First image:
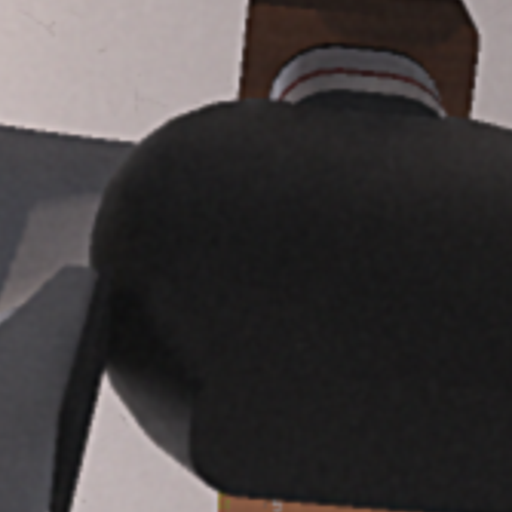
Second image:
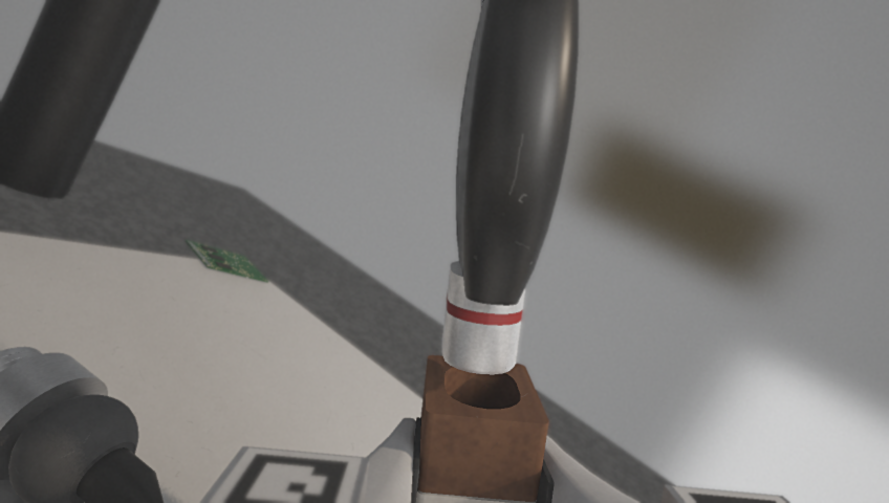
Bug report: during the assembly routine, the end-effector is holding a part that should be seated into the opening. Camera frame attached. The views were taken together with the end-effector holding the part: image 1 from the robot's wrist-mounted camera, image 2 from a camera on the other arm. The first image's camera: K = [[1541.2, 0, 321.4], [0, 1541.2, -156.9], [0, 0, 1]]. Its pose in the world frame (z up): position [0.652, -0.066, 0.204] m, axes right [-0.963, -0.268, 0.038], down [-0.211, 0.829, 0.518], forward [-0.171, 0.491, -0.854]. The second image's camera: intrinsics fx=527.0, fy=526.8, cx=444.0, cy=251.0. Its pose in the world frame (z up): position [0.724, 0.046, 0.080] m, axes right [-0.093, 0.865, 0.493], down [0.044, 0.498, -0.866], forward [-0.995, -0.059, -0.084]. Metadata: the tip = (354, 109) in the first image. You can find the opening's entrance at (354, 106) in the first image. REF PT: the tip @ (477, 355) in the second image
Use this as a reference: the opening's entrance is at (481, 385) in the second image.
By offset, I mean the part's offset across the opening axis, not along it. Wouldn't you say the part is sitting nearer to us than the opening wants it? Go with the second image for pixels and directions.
Yes

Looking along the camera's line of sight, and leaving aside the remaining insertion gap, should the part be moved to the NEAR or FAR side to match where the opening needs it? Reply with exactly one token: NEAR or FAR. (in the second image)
FAR

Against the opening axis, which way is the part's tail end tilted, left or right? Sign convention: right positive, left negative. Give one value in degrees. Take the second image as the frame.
0

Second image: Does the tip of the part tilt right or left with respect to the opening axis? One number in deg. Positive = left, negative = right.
0
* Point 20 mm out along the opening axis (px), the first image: (361, 157)
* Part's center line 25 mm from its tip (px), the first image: (365, 176)
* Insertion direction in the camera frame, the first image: [-0.02, -0.13, 0.99]
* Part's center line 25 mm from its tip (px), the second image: (490, 244)
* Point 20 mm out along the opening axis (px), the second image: (492, 299)
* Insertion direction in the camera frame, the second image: [-0.11, 0.98, 0.17]
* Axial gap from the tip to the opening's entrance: 7 mm
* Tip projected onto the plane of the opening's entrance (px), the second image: (473, 385)
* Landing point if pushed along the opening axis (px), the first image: (352, 92)
